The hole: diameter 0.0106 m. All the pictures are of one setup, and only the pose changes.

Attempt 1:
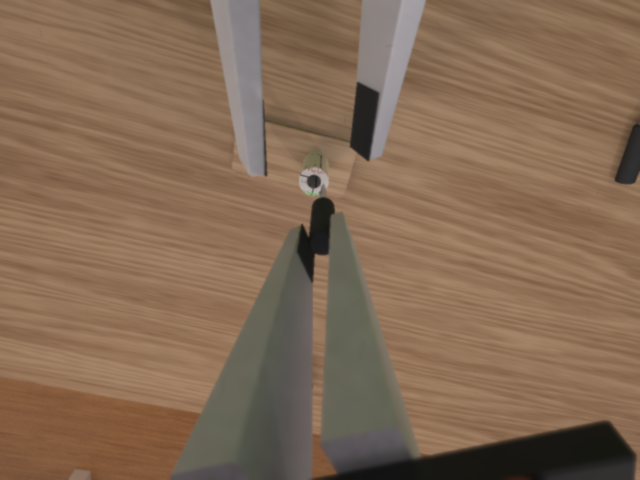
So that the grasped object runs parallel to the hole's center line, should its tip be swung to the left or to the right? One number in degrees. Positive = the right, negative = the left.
0.0
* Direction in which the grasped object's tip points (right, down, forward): [0.02, -0.46, 0.89]

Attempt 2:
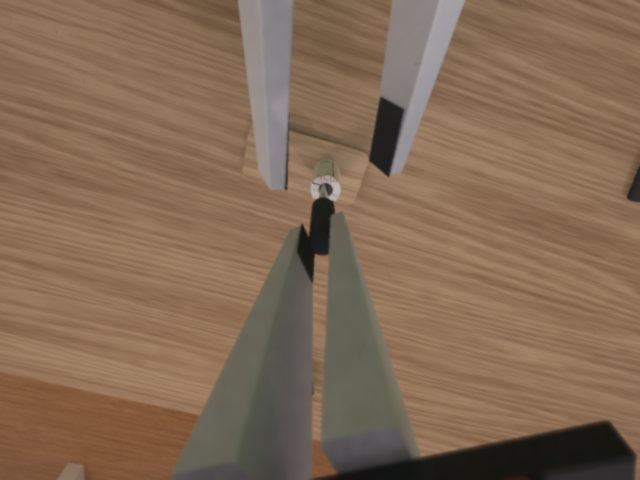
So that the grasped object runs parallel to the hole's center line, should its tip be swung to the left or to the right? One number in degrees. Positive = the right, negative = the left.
+0.9
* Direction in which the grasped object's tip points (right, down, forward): [0.02, -0.46, 0.89]

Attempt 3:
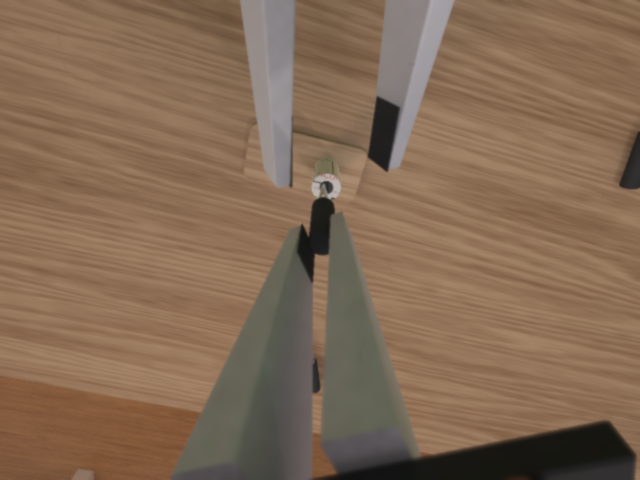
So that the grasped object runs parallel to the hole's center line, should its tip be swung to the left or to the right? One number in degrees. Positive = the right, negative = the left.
0.0
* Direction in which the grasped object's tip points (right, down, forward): [0.02, -0.46, 0.89]

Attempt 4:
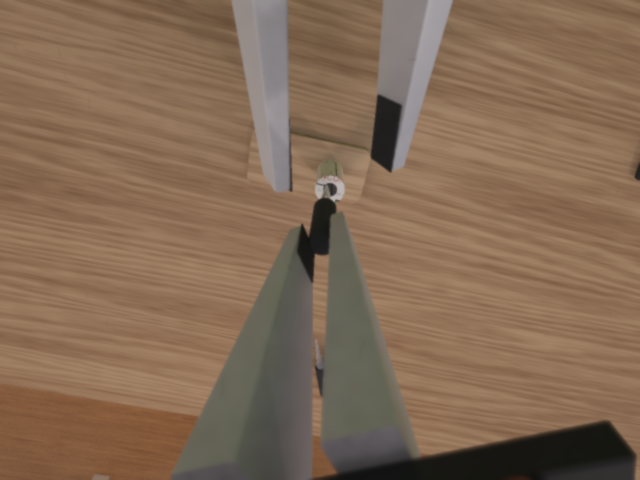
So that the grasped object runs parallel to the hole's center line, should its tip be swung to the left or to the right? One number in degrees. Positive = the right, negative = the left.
-1.1
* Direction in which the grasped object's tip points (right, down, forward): [0.04, -0.45, 0.89]

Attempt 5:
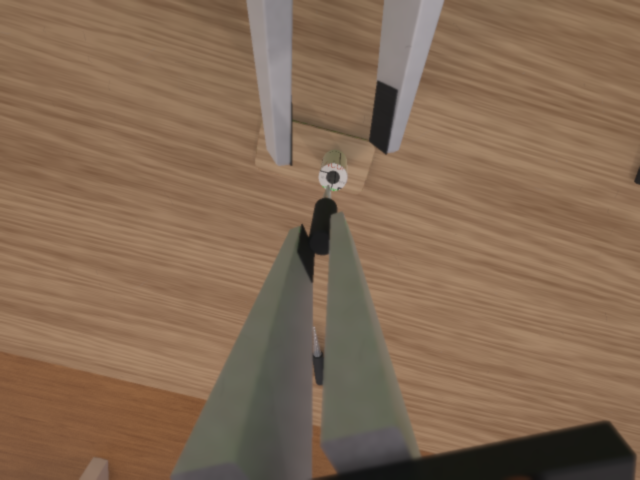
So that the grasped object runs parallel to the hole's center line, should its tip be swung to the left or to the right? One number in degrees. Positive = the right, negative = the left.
+0.6
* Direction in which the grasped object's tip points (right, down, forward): [0.06, -0.45, 0.89]

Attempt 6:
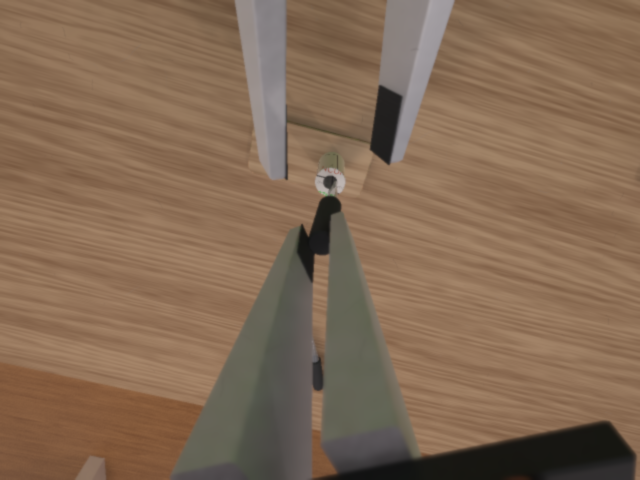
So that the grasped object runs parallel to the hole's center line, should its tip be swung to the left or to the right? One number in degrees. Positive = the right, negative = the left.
-3.8
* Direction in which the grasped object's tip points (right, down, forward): [0.12, -0.48, 0.87]

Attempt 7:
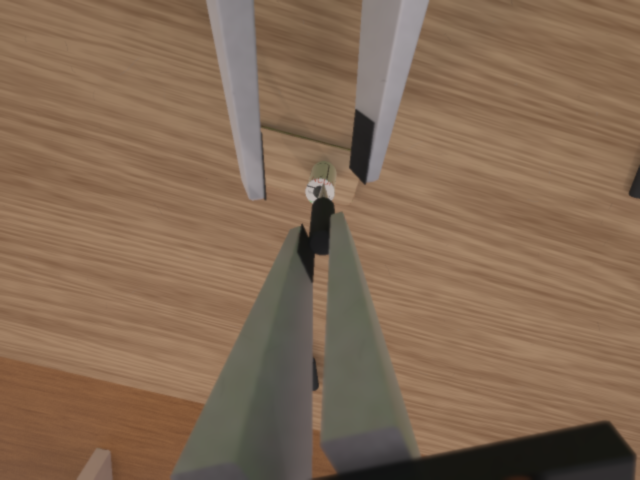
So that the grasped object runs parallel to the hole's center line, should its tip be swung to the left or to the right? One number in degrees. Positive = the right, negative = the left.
+3.0
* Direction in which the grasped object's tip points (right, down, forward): [0.02, -0.46, 0.89]
